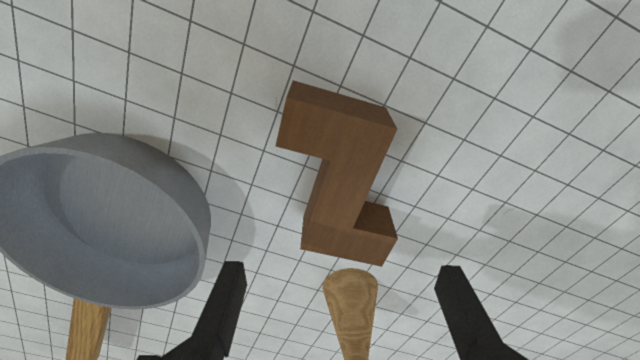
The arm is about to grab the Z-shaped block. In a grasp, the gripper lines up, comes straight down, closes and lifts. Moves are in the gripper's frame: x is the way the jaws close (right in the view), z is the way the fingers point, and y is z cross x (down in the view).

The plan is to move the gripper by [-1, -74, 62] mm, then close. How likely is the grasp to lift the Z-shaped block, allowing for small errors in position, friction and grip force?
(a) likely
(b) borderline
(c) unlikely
c
